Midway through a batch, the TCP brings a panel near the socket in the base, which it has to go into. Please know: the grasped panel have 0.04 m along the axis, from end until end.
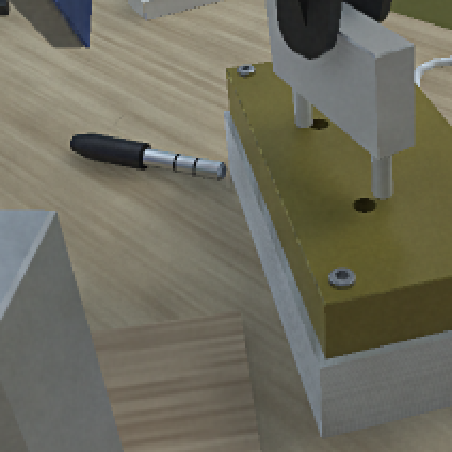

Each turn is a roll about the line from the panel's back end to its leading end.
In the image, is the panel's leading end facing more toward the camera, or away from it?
Away
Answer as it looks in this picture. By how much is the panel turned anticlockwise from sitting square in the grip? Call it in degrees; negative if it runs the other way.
-18
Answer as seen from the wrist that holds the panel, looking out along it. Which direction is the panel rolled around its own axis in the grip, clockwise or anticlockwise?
Clockwise
